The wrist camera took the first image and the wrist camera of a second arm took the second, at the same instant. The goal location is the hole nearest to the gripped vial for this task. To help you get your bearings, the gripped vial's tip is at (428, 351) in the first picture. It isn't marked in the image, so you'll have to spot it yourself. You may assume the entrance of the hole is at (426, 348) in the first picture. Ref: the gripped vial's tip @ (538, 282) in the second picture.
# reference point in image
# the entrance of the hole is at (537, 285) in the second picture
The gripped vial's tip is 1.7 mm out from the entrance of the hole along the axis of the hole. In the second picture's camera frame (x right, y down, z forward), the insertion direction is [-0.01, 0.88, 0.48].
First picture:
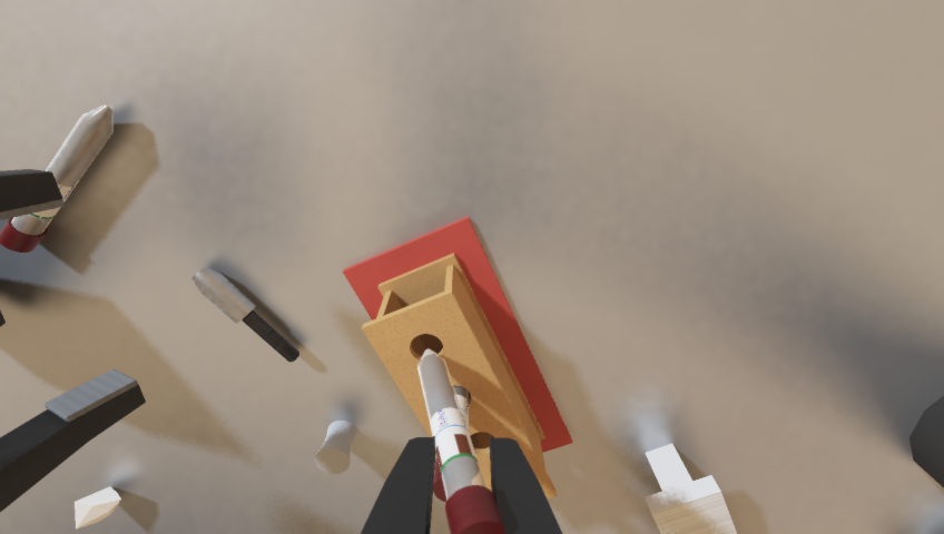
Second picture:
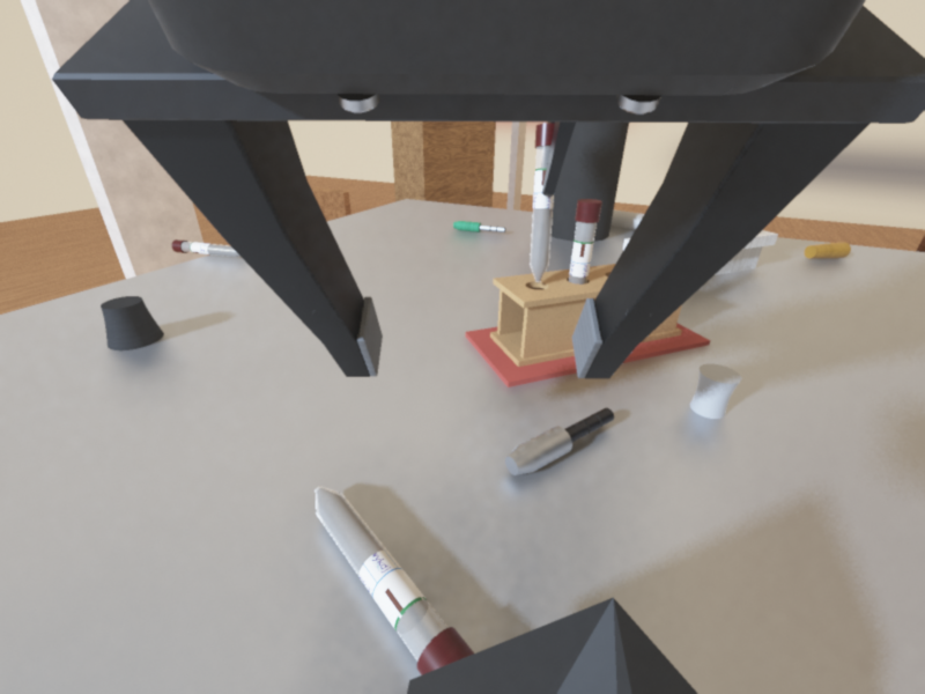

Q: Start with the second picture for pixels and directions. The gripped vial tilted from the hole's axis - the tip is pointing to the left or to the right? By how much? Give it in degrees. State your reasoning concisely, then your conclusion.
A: Tip at (538, 282)
50 mm back along its center line: (544, 182)
If it were straight, that would be at (548, 183)
The difference has a component of 3.8 px to the left
At about 2.06 px/mm, that's 3.8 / 2.06 = 1.8 mm
Its rear end leans asin(1.8 / 50) = 2° that way, so its tip points to the right
Answer: right, 2°

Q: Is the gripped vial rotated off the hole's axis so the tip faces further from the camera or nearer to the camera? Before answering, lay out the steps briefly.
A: If it were straight, the gripped vial would be seen about 70° from end-on
It's seen about 83° from end-on
Its rear end leans 83 - 70 = 13° further from the camera, so its tip points nearer to the camera
Answer: nearer

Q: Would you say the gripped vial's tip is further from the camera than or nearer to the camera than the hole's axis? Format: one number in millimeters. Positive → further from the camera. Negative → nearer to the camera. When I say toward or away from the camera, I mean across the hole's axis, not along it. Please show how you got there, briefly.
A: The second picture: tip at (538, 282), hole at (537, 285)
The first picture: tip at (428, 351), hole at (426, 348)
Let g be the gap along the axis, d the offset away from the second picture's camera, and s the offset to the right in the second picture
s ≈ 0.4 mm
In the second picture it looks 1.8 mm out along the axis: 0.94 g + 0.34 d = 1.8
In the first picture it looks 0.8 mm across the axis (right is positive): 1.0 d + 0.02 s = 0.8
Solving: g = 1.6 mm, d = 0.8 mm
Answer: 0.8
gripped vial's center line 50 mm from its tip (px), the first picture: (455, 453)
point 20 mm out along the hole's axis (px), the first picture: (421, 382)
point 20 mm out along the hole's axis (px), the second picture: (540, 248)
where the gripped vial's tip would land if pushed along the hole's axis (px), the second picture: (537, 285)
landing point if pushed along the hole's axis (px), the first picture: (428, 349)
